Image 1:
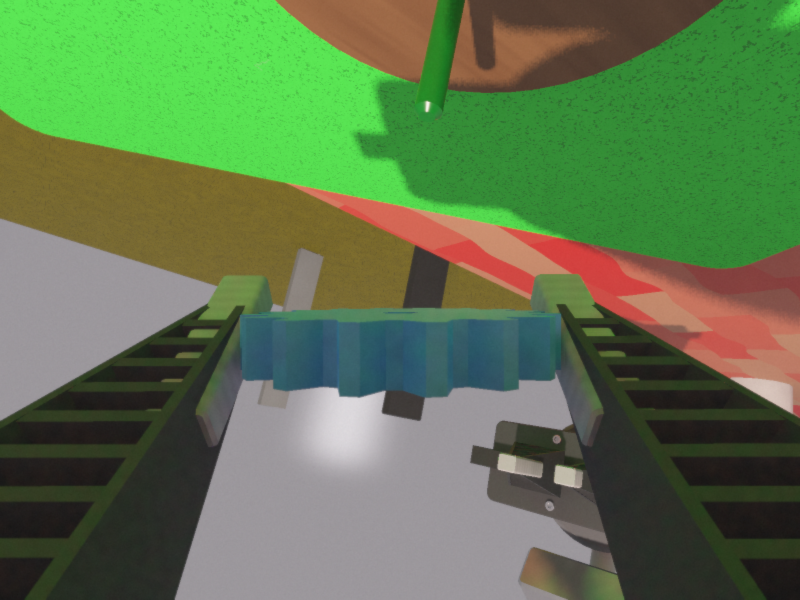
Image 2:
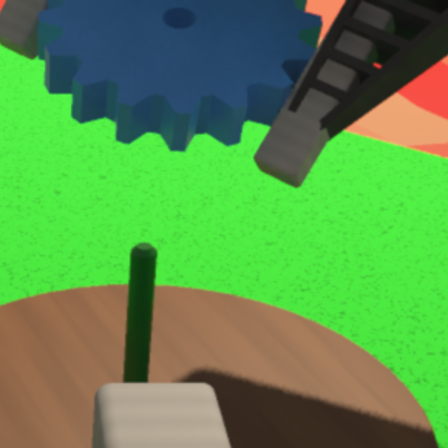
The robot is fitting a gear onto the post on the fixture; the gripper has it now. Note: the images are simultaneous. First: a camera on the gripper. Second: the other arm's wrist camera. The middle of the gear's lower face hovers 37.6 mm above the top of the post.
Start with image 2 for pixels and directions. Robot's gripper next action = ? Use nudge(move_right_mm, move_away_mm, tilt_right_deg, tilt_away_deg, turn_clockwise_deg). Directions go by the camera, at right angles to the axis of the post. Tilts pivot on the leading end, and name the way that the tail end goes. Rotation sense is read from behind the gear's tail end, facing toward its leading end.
nudge(-3.1, -0.7, -2, 18, 0)
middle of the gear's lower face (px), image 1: [400, 312]
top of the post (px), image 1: [426, 116]
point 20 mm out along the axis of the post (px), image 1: [406, 215]
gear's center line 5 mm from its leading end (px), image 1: [400, 343]
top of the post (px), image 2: [144, 245]
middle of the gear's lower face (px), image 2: [174, 57]
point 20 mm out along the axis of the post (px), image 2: [150, 150]
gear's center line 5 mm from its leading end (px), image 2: [177, 33]
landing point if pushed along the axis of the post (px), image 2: [160, 244]
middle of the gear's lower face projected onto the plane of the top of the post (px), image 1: [440, 111]
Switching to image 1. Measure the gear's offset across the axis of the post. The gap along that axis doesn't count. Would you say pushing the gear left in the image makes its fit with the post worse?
No
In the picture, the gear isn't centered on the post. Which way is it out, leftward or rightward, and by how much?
Rightward, 2.3 mm
